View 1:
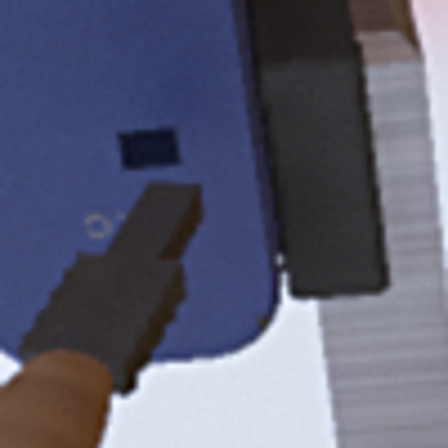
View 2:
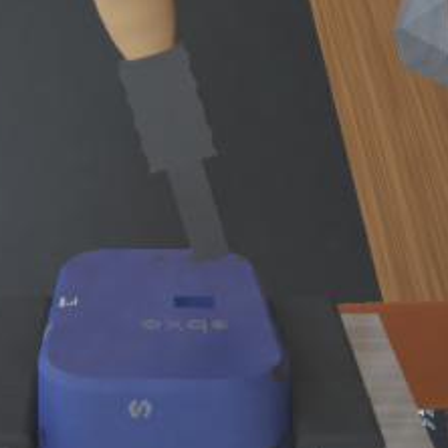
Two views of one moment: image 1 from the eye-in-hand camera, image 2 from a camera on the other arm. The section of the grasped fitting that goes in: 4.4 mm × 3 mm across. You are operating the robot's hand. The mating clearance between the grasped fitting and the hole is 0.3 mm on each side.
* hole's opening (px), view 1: (149, 149)
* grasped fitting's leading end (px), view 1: (177, 198)
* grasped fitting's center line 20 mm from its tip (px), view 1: (99, 328)
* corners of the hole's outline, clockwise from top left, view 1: (116, 132), (175, 126), (181, 165), (123, 171)
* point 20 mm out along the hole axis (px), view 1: (145, 262)
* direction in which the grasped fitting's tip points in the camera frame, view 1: [0.42, -0.32, 0.85]
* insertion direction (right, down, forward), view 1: [0.15, -0.28, 0.95]
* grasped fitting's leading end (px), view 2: (212, 254)
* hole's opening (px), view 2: (194, 302)
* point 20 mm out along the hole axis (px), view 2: (194, 143)
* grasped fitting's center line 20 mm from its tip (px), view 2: (165, 100)
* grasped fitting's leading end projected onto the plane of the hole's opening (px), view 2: (212, 307)
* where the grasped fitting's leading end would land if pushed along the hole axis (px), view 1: (177, 163)
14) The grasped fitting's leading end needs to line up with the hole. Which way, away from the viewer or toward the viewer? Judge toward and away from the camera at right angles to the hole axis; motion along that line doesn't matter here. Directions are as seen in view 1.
toward
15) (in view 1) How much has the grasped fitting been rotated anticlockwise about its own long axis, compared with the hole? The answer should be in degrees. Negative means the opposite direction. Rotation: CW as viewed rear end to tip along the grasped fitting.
-2.3
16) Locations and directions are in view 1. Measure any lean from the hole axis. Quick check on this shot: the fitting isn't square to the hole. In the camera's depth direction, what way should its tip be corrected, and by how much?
Away from the camera, 3.9°
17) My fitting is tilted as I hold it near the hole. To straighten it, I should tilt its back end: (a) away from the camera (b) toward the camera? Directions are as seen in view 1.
b
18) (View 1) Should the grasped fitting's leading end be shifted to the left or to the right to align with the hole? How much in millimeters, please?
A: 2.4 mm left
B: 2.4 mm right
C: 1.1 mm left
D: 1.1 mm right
A
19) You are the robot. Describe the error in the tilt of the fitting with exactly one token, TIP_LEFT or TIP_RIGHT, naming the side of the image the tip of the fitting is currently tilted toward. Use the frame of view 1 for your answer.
TIP_RIGHT
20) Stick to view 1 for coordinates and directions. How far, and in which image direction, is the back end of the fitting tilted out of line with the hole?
16.4° to the left
